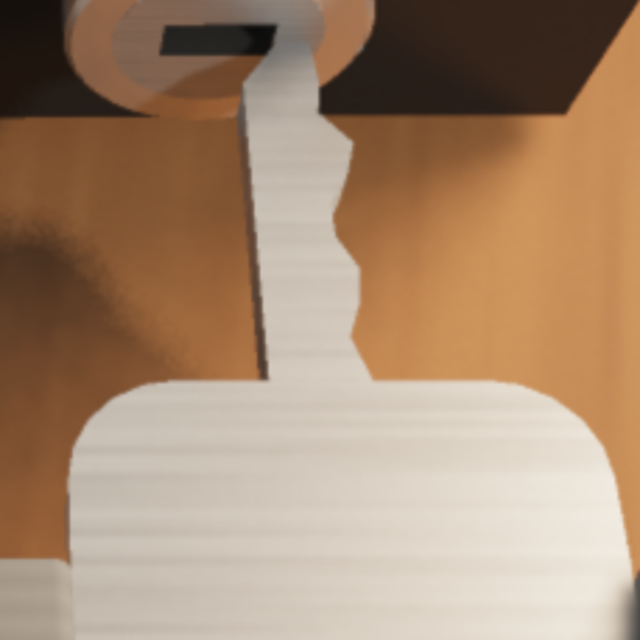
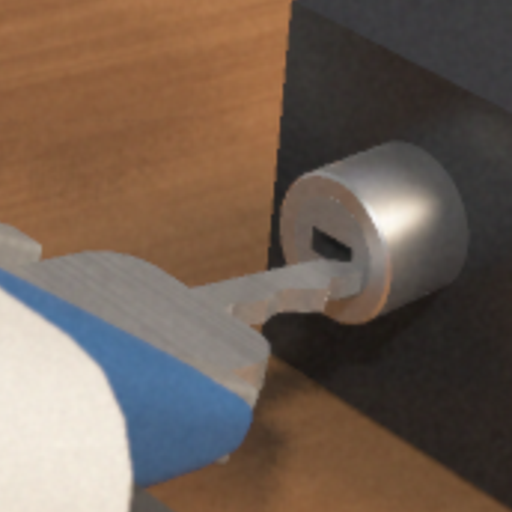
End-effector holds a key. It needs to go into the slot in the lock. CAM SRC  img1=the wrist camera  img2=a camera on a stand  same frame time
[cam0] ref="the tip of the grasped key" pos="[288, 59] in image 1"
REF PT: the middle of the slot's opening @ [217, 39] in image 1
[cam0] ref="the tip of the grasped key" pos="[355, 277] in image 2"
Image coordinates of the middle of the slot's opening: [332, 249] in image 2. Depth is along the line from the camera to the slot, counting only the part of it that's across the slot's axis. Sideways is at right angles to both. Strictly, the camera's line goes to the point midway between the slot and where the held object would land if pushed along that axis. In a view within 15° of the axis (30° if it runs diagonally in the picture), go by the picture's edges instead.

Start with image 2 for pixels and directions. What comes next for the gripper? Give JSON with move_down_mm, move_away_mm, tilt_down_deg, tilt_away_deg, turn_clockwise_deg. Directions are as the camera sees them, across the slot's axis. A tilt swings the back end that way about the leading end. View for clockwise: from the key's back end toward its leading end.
{"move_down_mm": -3.9, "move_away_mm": 2.4, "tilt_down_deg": 7, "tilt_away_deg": 5, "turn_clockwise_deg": 0}
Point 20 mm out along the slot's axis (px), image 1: [236, 364]
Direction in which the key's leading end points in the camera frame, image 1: [0.00, -0.91, 0.42]
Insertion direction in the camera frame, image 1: [-0.01, -0.96, 0.28]
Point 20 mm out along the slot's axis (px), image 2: [195, 306]
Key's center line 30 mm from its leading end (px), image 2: [148, 326]
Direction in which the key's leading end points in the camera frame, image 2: [0.67, -0.05, 0.74]
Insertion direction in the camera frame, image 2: [0.69, -0.20, 0.70]
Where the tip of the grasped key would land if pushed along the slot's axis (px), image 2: [358, 276]
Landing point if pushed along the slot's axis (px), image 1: [288, 53]
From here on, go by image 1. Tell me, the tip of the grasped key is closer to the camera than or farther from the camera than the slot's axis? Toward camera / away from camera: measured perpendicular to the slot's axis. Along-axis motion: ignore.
Farther
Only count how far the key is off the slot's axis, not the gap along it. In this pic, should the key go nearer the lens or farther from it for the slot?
Nearer
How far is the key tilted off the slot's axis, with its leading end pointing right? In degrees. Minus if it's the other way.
-1.2
